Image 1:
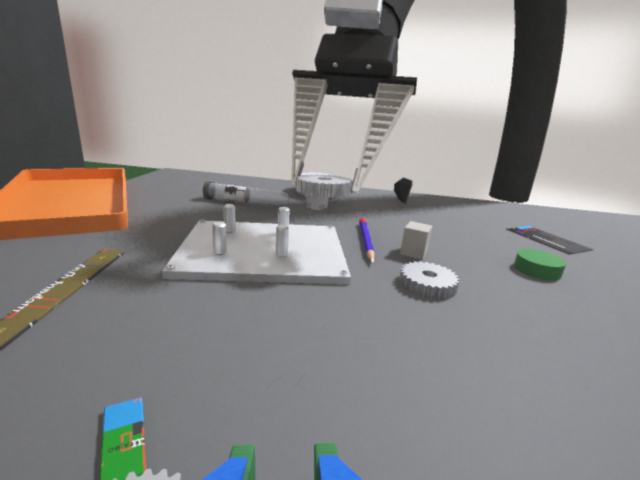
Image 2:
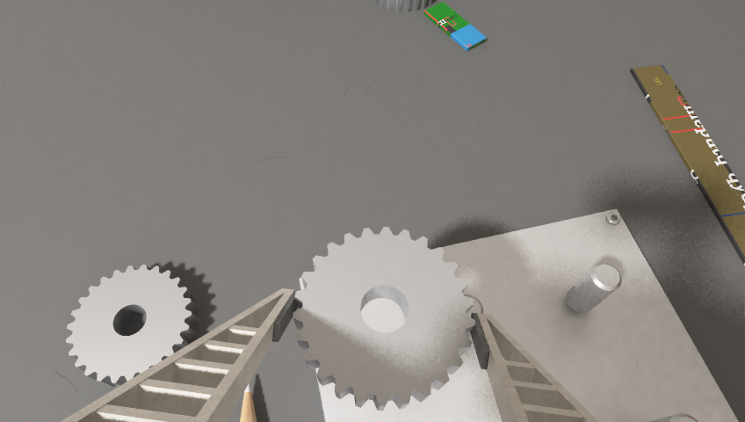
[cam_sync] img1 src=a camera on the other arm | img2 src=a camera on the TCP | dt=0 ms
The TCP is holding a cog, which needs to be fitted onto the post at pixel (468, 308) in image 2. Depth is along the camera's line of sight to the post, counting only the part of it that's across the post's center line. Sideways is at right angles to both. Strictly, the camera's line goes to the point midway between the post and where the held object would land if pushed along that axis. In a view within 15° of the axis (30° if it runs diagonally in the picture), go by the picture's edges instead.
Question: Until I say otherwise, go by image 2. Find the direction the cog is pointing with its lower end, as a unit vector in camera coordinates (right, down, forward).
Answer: [-0.04, 0.47, 0.88]
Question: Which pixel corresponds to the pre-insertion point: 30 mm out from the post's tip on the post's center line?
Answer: (485, 278)
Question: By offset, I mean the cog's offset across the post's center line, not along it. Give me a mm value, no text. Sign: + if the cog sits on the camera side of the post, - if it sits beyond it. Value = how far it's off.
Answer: 28
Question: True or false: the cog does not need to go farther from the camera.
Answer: False
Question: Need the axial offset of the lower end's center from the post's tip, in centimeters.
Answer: 3.4
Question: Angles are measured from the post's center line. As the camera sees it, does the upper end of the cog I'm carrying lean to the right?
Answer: Yes
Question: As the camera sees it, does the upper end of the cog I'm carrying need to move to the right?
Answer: No
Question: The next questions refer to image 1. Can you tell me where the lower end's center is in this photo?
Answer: (324, 191)
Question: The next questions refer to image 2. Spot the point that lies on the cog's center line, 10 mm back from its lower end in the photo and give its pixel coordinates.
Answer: (384, 310)
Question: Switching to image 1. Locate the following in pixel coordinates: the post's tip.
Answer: (282, 226)
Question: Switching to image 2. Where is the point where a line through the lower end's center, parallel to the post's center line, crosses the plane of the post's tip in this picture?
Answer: (378, 348)
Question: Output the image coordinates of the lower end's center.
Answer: (382, 319)
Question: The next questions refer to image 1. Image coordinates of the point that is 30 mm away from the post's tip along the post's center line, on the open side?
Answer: (283, 195)
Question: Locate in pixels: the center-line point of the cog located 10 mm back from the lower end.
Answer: (324, 180)
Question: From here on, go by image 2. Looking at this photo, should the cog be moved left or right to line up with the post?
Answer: It should be moved right.
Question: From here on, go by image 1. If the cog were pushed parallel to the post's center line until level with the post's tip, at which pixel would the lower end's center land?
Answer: (321, 225)
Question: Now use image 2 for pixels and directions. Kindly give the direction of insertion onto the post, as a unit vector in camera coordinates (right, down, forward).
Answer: [-0.02, 0.50, 0.86]
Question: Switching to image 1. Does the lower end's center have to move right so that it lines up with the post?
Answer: No
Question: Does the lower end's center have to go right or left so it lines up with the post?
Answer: Left
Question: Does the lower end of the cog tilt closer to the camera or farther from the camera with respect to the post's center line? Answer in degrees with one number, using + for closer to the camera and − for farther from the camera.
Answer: 2
